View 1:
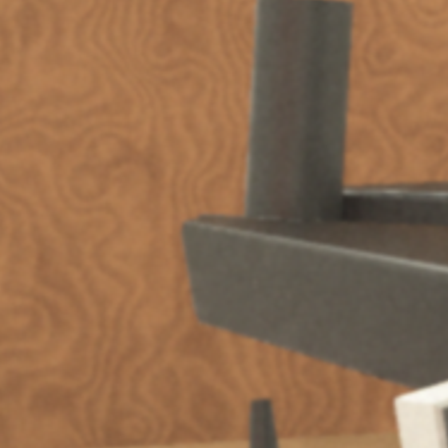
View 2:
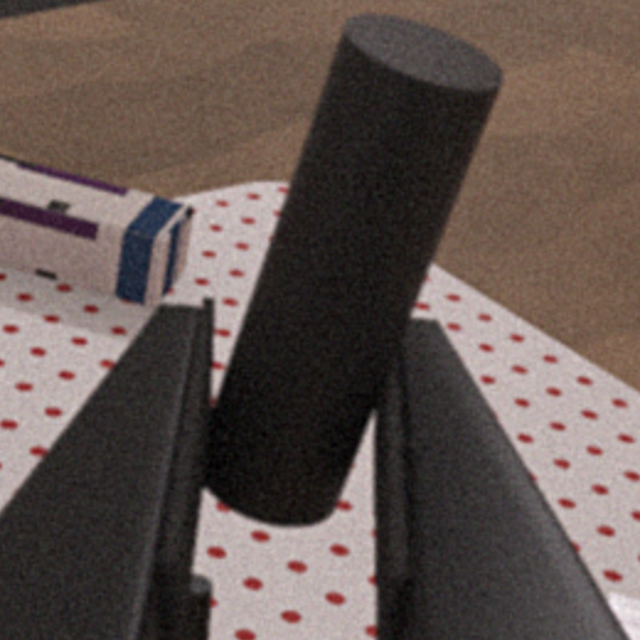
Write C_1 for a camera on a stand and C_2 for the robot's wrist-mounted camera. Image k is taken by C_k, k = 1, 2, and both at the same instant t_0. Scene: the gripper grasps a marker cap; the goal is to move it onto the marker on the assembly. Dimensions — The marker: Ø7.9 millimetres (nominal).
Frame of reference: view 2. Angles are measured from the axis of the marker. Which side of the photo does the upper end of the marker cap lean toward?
The right.
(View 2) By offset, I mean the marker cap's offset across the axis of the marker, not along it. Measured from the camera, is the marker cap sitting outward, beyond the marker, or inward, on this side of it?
Inward
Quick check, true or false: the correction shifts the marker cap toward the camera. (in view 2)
False
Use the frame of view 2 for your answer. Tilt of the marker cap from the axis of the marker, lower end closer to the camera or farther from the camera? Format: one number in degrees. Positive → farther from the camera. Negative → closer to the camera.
0.0
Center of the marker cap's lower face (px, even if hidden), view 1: (287, 304)
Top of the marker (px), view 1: (260, 399)
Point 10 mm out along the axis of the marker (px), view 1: (254, 313)
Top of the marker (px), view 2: (197, 583)
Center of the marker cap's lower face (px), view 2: (265, 483)
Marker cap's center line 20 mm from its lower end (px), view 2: (351, 248)
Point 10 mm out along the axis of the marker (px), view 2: (216, 472)
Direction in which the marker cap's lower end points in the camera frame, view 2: [-0.30, 0.86, 0.41]
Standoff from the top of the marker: 10.7 mm
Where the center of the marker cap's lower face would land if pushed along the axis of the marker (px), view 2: (243, 602)
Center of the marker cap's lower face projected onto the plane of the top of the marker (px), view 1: (293, 396)
